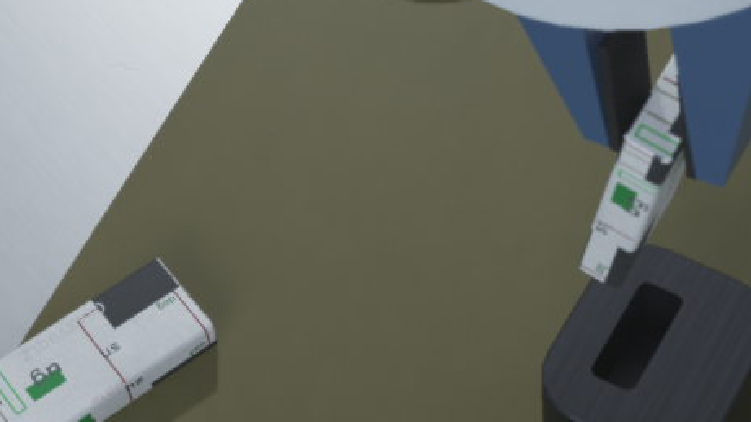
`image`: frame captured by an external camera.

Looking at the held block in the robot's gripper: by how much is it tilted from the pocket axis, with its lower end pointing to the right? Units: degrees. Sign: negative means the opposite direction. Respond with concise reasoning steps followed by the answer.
Lower end at (626, 230)
50 mm back along its center line: (669, 118)
If it were straight, that would be at (628, 81)
The difference has a component of 41.9 px to the right
At about 5.58 px/mm, that's 41.9 / 5.58 = 7.5 mm
Its back end leans asin(7.5 / 50) = 9° that way, so its lower end points to the left
Final answer: -9
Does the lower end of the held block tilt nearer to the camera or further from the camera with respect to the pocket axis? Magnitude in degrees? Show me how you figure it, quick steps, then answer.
If it were straight, the held block would be seen about 32° from end-on
It's seen about 25° from end-on
Its back end leans 32 - 25 = 7° nearer to the camera, so its lower end points further from the camera
Final answer: 7° further
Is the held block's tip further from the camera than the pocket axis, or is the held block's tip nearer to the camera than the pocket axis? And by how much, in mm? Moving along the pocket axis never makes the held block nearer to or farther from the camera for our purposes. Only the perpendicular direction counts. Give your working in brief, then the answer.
Lower end at (626, 230), pocket at (637, 335)
Gap along the axis ≈ 46.5 mm
Pushed straight in, it lands at (623, 347)
Its miss has a component of 12.2 px nearer to the camera
Scale that way ≈ 4.16 px/mm
Offset = 12.2 / 4.16 = 2.9 mm
Final answer: 2.9 mm nearer
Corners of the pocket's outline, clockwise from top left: (642, 279), (685, 298), (632, 393), (587, 372)
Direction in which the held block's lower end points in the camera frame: [-0.15, 0.50, 0.85]
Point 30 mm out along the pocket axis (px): (639, 261)
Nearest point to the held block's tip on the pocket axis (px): (640, 217)
